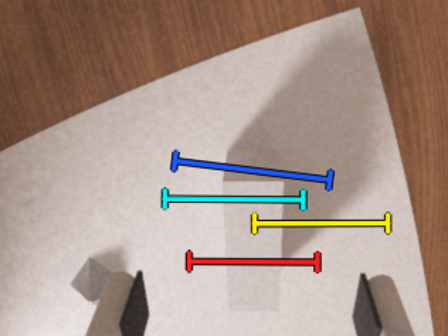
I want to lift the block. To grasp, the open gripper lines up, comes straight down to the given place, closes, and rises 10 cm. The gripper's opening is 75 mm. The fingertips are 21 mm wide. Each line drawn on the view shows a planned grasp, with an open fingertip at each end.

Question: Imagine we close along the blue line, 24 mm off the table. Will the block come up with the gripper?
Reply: Yes.
